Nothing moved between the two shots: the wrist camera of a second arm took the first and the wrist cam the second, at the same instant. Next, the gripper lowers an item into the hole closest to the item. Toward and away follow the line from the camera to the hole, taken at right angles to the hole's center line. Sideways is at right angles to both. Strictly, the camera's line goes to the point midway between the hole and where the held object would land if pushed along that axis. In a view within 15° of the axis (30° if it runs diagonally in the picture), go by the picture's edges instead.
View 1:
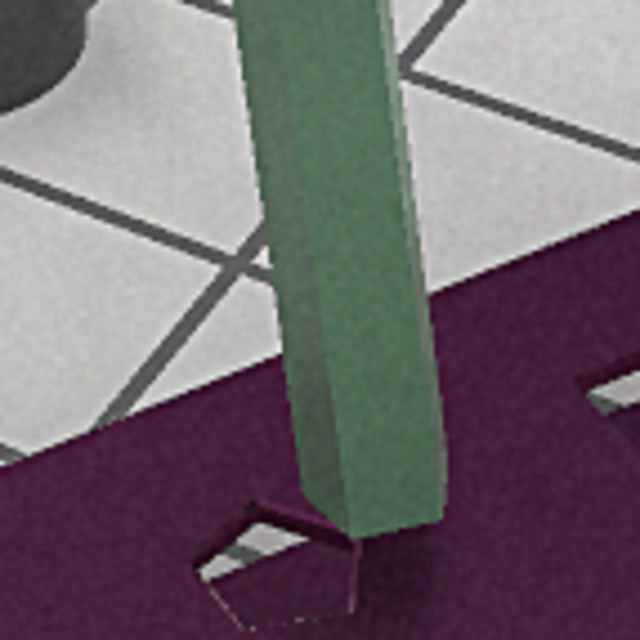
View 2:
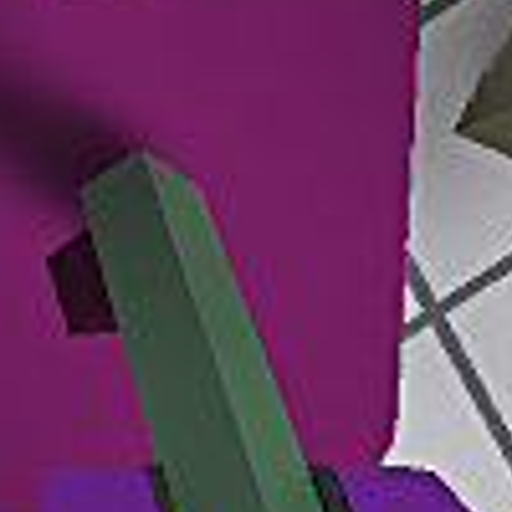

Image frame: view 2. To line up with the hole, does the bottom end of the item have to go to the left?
yes
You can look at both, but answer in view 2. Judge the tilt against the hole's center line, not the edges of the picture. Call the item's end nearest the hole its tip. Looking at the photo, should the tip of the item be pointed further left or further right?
It should be pointed further left.
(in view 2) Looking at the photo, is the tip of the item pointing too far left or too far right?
It's pointing too far right.
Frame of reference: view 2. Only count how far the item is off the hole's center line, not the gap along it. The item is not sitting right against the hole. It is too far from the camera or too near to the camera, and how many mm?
Too near to the camera, by 4.9 mm.
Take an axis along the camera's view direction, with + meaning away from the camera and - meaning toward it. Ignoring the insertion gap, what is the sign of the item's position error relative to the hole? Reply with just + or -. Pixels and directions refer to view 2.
-
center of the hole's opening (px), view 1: (279, 564)
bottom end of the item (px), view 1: (381, 493)
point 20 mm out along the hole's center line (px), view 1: (284, 331)
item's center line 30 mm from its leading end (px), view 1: (325, 75)
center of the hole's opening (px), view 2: (113, 275)
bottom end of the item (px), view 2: (138, 207)
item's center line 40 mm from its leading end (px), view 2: (228, 479)
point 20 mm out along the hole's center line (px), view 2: (211, 391)
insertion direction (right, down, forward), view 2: [-0.22, -0.23, 0.95]
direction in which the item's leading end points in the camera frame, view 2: [-0.01, -0.26, 0.97]
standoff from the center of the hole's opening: 3.4 mm
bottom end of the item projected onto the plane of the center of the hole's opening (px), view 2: (123, 190)
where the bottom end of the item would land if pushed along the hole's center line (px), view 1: (380, 531)
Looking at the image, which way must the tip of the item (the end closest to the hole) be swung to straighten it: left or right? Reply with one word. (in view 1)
left
